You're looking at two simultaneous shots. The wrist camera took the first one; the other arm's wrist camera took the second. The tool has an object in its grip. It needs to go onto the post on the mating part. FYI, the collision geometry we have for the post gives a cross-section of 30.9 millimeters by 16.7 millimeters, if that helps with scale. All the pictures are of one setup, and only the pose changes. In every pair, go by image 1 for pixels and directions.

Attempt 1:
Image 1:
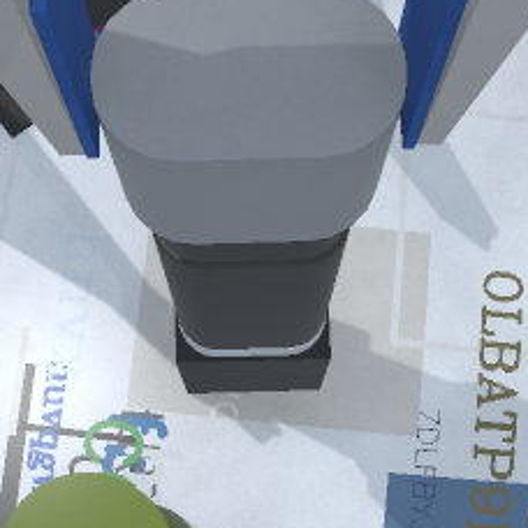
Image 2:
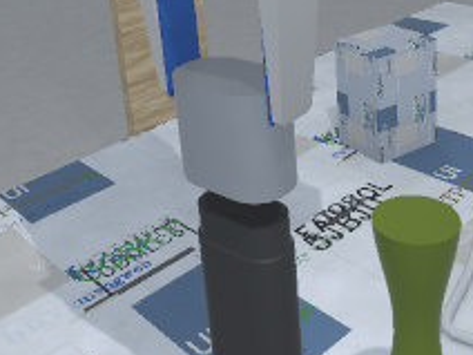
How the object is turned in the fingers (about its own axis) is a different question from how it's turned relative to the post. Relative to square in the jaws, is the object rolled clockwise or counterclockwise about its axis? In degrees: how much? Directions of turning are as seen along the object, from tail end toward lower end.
0.0°
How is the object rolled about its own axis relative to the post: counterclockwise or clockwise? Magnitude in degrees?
0.0°
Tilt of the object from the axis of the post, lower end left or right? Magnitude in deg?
0.0°
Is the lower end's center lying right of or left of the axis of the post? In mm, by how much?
0.0 mm
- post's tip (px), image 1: [250, 191]

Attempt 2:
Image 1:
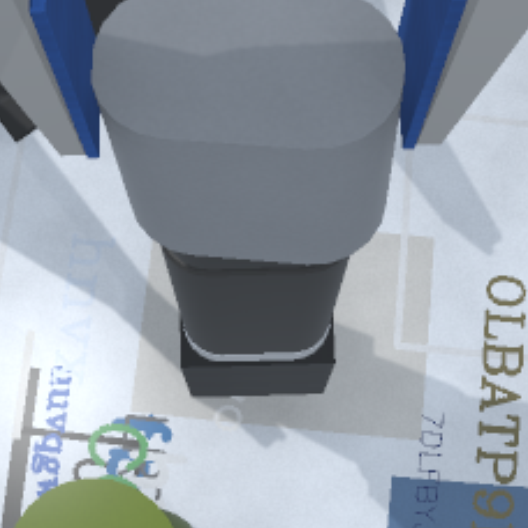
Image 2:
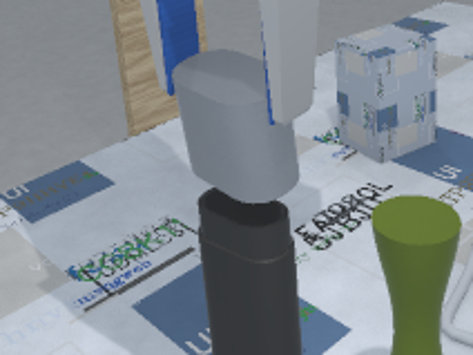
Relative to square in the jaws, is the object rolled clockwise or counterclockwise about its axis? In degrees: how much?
7.9° clockwise
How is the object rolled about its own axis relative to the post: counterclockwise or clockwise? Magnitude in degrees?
7.8° clockwise
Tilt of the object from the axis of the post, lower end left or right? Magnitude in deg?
2.4° right
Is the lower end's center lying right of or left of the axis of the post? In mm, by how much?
0.1 mm right
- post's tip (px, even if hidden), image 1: [257, 199]

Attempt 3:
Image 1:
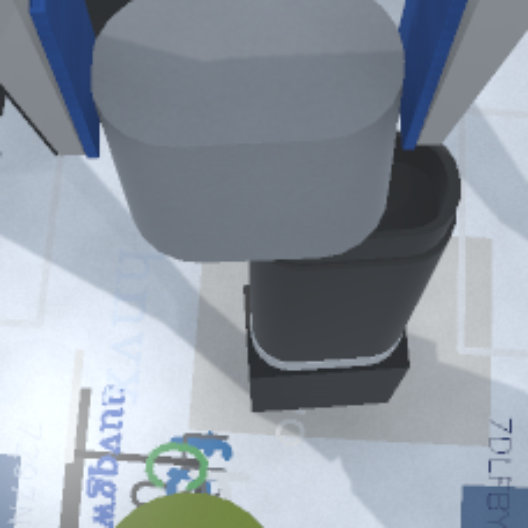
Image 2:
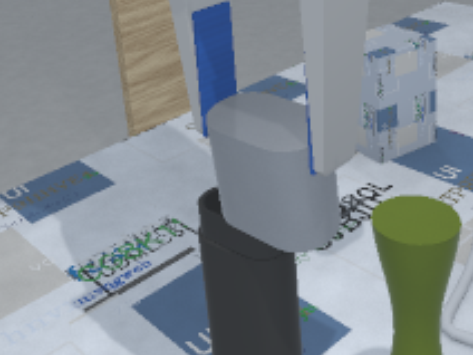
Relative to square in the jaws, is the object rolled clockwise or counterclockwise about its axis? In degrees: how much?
0.1° clockwise
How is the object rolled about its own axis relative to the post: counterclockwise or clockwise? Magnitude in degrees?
2.1° clockwise
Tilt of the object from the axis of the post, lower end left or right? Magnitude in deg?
2.6° right
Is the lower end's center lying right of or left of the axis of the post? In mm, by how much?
14.4 mm left
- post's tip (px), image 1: [357, 185]

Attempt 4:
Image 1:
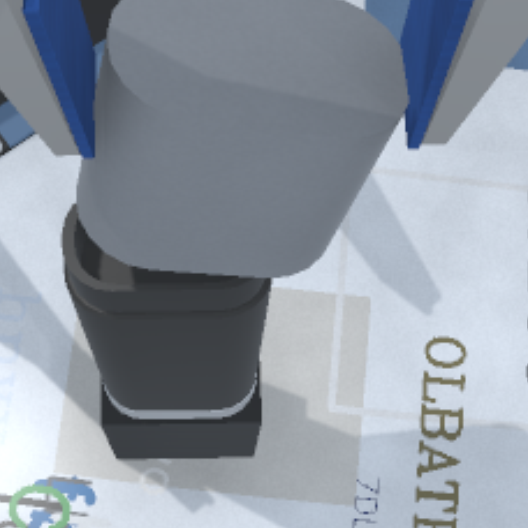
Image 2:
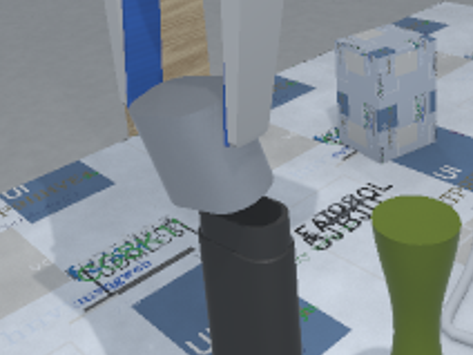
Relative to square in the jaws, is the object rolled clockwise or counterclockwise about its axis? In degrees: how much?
1.7° counterclockwise
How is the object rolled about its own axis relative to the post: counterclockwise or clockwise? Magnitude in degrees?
0.0°
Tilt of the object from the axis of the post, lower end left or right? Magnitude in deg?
12.5° left
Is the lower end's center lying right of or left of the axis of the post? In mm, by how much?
6.0 mm right
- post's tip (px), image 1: [166, 236]

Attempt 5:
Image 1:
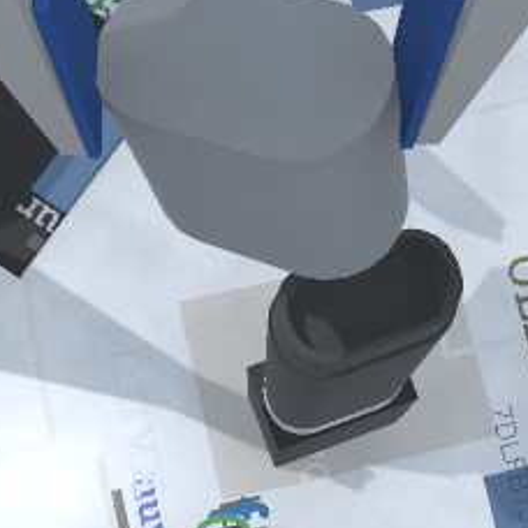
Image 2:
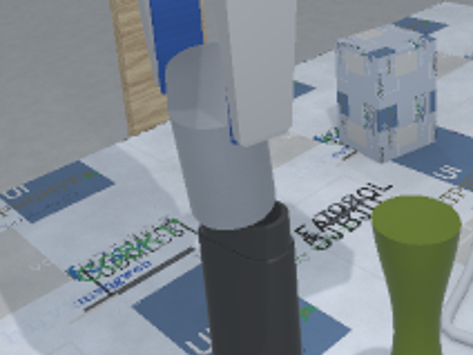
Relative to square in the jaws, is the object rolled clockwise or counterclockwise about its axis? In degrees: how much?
25.9° clockwise
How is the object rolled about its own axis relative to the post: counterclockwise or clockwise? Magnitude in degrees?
43.7° clockwise
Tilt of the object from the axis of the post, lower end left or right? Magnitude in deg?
11.5° right
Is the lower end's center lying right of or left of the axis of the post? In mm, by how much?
16.6 mm left
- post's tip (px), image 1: [370, 294]

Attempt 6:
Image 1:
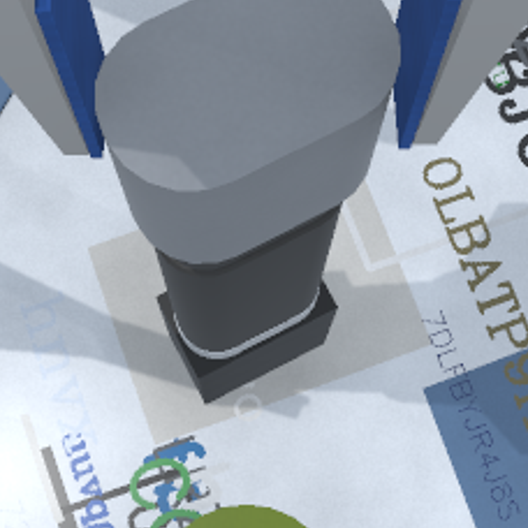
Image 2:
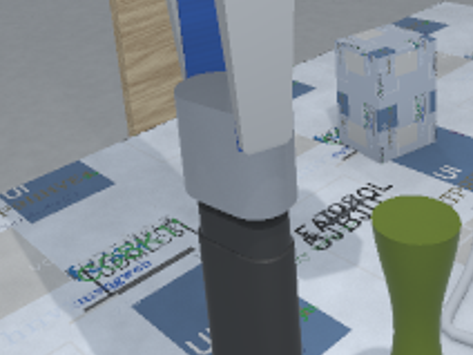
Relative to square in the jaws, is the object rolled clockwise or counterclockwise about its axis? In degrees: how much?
25.9° counterclockwise
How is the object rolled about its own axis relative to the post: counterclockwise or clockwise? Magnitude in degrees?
0.0°
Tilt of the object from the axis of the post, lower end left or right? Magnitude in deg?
0.4° right
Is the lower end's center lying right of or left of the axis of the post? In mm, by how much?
0.3 mm right
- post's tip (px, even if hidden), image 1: [247, 176]
